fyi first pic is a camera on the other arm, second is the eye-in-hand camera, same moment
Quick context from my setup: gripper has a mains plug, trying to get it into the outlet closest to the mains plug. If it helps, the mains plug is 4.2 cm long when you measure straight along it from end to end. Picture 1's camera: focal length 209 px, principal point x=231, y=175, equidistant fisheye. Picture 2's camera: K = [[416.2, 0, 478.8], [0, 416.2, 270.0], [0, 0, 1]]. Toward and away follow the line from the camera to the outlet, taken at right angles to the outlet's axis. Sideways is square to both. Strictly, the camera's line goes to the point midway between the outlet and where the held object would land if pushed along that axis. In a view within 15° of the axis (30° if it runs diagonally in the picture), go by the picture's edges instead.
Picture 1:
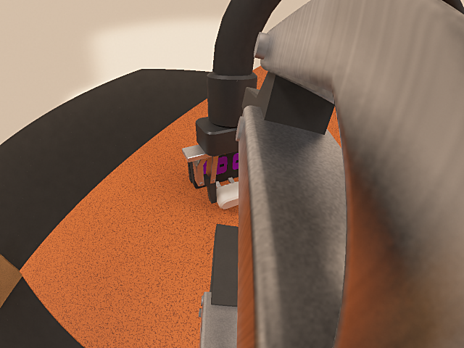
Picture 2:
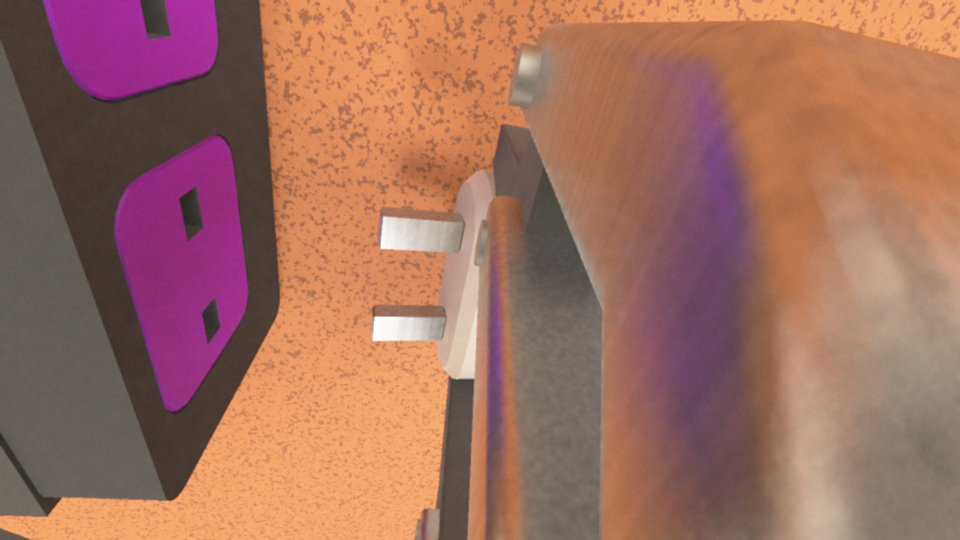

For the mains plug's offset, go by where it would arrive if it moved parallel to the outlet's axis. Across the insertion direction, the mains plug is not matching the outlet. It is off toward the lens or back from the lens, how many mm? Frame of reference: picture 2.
Back from the lens, 3 mm.
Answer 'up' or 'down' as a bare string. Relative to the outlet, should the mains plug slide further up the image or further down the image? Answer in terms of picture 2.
down
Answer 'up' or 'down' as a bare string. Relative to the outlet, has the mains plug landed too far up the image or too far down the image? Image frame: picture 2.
up
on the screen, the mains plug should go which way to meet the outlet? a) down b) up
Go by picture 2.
a
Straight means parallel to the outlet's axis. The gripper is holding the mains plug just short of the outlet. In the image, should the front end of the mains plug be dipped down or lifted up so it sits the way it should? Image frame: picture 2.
up
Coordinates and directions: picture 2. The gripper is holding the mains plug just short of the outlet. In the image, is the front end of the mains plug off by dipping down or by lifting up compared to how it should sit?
down
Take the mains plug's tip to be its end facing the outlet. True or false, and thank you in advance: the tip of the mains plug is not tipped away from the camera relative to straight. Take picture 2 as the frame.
True
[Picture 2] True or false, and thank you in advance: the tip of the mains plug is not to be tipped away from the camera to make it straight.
False
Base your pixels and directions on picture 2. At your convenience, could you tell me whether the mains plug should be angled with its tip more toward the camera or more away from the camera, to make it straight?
Away
